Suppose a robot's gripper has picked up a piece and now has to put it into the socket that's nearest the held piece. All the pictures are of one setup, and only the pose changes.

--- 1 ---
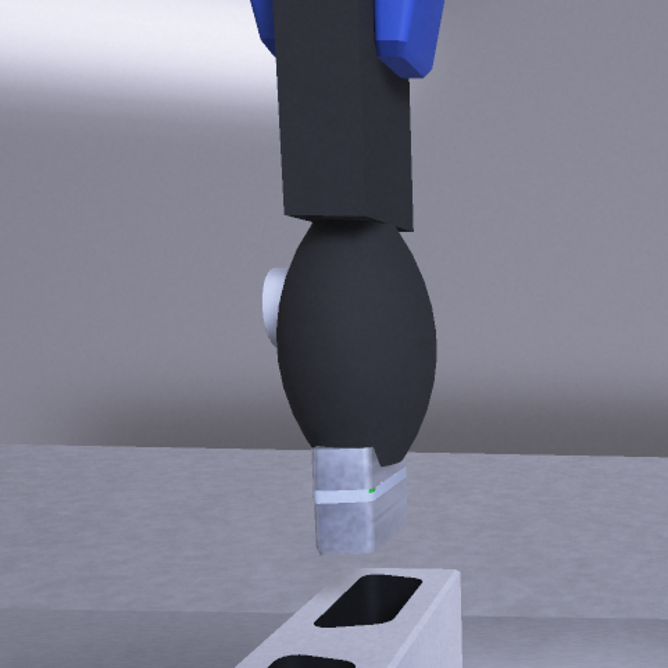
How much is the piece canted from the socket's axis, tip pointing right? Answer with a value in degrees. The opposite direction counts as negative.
0
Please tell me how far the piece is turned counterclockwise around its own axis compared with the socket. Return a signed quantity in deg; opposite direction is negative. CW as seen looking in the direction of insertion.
0
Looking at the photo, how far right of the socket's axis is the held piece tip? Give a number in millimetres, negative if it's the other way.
-0.5
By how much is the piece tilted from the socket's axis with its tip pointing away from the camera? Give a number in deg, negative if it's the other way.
0
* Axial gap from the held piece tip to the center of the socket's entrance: 9.2 mm

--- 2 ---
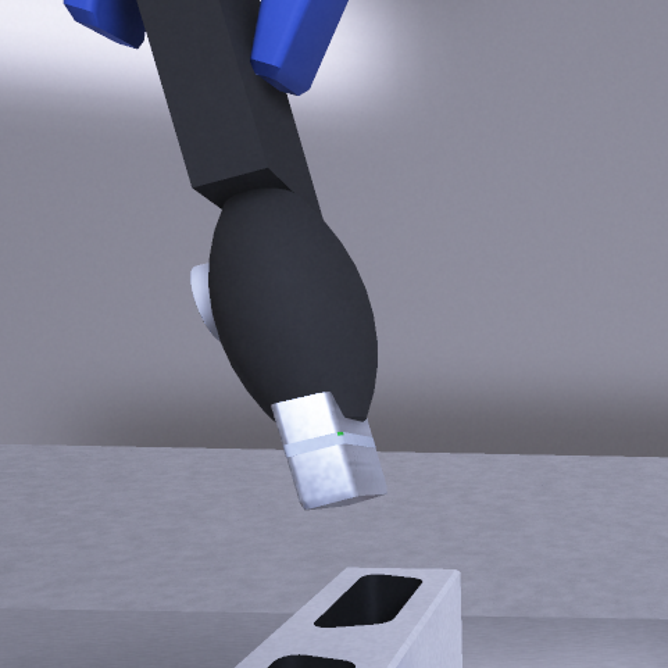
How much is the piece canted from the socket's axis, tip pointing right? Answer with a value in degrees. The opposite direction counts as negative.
+13
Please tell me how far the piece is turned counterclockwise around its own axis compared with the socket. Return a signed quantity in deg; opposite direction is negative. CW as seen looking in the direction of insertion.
+4
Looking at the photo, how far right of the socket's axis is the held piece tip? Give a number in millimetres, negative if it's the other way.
-2.5
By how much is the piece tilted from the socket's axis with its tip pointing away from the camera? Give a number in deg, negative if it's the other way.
-14
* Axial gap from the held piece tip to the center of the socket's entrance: 13.9 mm

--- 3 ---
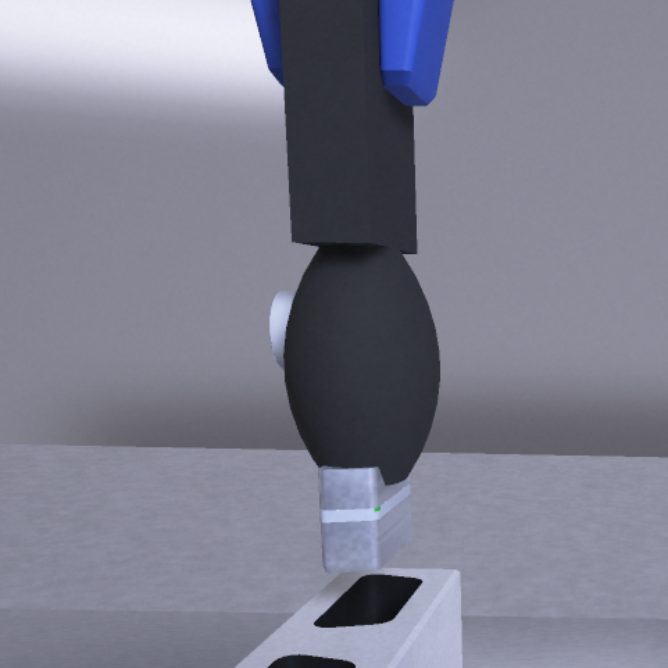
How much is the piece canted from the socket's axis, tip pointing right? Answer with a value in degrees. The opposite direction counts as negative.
0
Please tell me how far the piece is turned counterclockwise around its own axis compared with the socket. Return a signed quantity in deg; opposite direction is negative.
0
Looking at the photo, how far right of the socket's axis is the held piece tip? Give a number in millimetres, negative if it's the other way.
0.0
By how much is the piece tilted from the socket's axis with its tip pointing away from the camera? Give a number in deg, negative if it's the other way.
0
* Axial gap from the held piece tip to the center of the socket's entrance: 6.4 mm

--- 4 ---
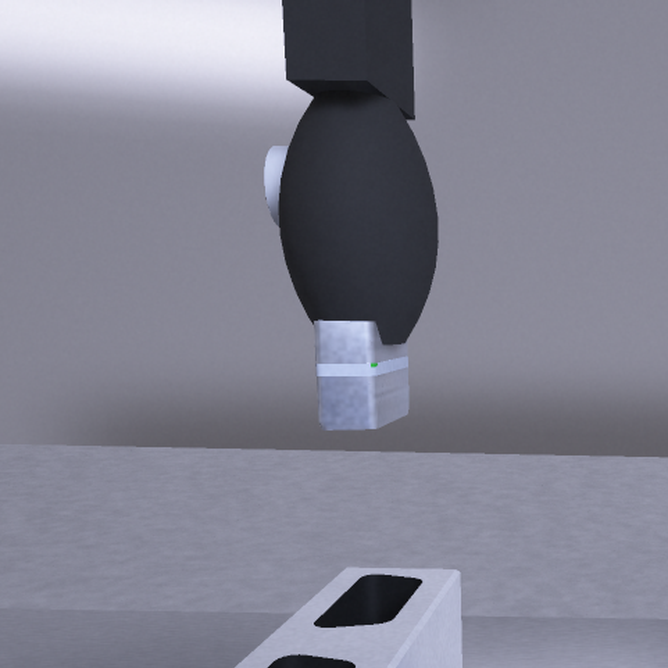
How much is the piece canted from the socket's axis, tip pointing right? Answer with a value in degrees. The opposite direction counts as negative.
0
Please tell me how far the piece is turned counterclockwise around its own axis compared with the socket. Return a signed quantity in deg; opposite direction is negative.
0
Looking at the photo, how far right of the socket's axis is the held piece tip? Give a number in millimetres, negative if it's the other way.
+0.3
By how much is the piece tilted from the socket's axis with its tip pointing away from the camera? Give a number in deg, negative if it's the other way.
0
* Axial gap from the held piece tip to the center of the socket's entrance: 24.1 mm
